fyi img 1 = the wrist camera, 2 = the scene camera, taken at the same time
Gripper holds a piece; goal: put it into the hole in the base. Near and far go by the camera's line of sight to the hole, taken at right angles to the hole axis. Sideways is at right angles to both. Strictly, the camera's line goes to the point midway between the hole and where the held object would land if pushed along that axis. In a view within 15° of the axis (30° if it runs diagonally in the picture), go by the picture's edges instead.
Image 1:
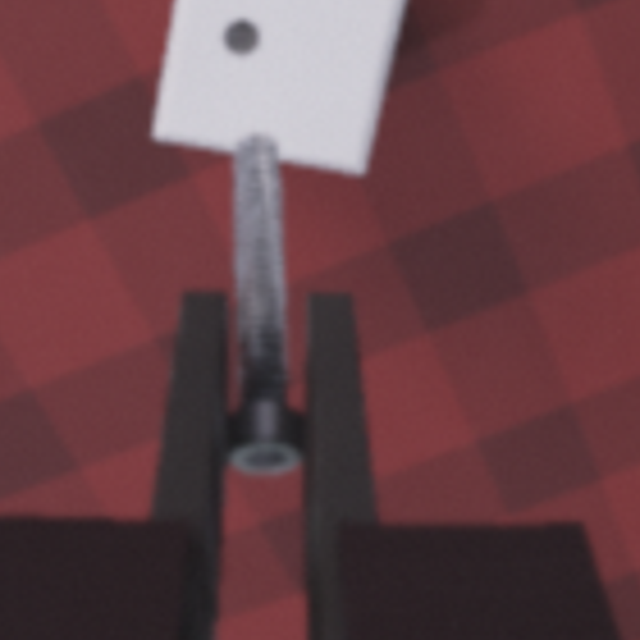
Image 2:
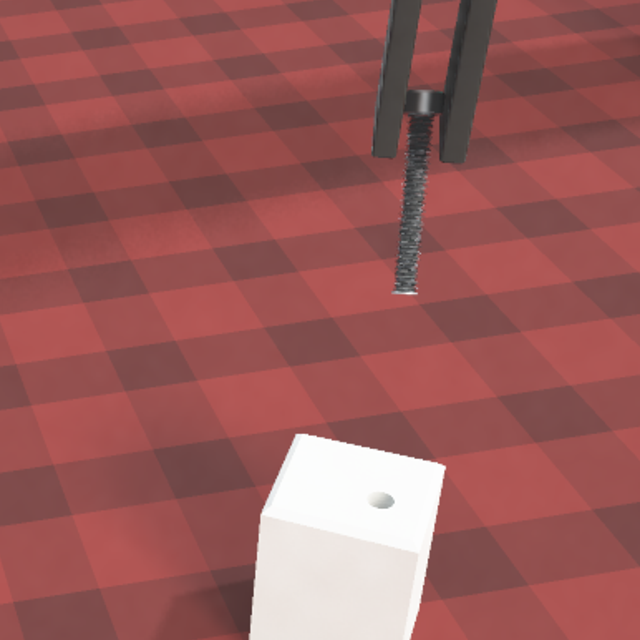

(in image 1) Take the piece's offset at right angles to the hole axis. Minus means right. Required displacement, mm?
1.4 mm
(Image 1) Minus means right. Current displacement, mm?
-1.4 mm
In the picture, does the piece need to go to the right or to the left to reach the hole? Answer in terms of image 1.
It needs to go to the left.
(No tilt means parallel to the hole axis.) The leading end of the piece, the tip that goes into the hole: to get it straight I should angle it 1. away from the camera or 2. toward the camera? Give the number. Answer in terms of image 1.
1
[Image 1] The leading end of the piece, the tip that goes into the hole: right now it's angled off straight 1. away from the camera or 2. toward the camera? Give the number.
2
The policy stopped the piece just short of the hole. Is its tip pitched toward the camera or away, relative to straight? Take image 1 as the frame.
Its tip is pitched toward the camera.
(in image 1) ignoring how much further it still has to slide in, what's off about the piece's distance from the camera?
it's too close
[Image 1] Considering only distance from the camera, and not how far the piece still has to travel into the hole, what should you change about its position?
Move it farther from the camera
